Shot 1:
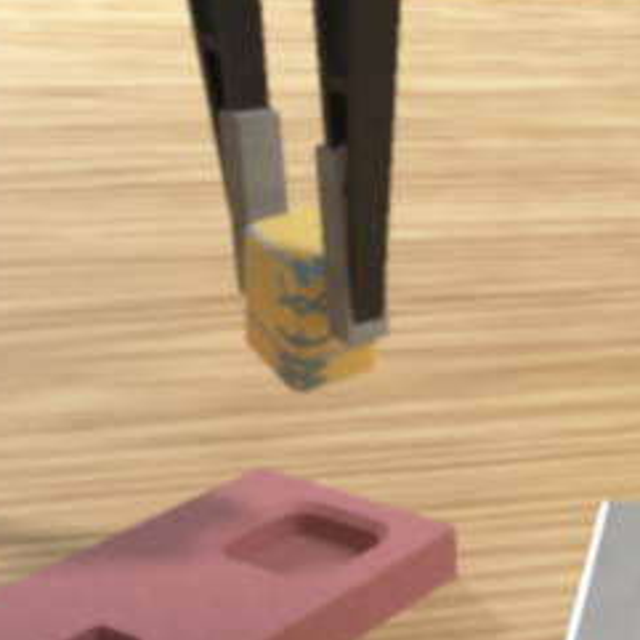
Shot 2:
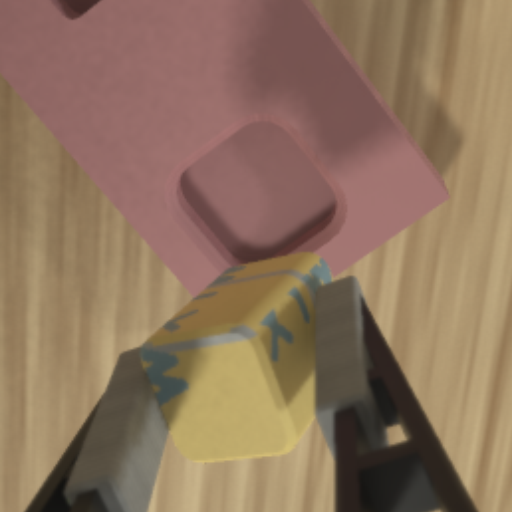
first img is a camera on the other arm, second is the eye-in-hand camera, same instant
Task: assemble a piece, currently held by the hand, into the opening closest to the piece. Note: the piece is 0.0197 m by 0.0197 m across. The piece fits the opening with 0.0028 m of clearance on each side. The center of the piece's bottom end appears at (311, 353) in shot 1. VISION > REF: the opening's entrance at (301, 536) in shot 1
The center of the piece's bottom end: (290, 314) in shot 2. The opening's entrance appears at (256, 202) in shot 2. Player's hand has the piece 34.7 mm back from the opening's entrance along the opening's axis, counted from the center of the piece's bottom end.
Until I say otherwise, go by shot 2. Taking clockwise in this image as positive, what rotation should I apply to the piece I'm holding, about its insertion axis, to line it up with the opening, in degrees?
-16.7°
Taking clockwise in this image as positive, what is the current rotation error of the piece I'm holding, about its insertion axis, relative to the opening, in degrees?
+16.7°
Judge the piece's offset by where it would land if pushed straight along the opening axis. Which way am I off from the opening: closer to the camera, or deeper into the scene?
Deeper into the scene.
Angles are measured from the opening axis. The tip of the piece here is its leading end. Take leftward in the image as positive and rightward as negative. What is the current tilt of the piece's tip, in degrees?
-20.9°
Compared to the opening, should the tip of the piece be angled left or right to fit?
Left.
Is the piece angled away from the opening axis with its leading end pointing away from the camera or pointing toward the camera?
Toward
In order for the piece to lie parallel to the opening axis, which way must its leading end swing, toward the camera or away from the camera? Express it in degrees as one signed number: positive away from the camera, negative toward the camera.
4.9
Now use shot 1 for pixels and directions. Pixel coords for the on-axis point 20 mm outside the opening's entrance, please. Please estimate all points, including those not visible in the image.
(292, 443)
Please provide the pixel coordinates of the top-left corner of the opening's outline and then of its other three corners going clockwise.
(207, 544), (295, 499), (392, 529), (308, 577)
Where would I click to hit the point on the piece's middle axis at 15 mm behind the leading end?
(314, 290)
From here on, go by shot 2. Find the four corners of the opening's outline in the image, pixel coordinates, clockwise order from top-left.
(161, 189), (268, 110), (349, 214), (244, 288)
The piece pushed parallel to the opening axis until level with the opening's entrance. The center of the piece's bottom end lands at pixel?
(296, 234)
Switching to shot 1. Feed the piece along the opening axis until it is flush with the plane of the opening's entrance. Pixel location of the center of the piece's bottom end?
(325, 517)
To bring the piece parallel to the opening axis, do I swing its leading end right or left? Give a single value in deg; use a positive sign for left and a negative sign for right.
-5.5
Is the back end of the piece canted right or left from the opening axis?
Right
